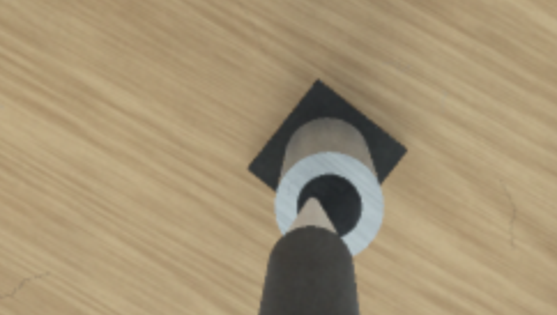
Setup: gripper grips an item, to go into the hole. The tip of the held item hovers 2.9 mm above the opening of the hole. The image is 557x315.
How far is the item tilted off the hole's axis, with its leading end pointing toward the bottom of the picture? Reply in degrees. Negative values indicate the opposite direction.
-1
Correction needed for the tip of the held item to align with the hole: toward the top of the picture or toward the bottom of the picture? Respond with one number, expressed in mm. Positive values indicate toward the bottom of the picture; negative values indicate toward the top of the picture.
0.9
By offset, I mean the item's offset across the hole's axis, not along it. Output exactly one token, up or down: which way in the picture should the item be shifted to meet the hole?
down
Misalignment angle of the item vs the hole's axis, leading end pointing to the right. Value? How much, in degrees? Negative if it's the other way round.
0
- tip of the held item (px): (312, 204)
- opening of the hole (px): (329, 206)
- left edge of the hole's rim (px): (296, 206)
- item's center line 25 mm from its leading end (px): (311, 230)
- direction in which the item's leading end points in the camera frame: [0.01, 0.01, 1.00]
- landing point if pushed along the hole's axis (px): (312, 201)
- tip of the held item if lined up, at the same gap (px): (329, 209)
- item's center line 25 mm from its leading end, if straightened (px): (311, 228)
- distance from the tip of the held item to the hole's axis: 3.3 mm
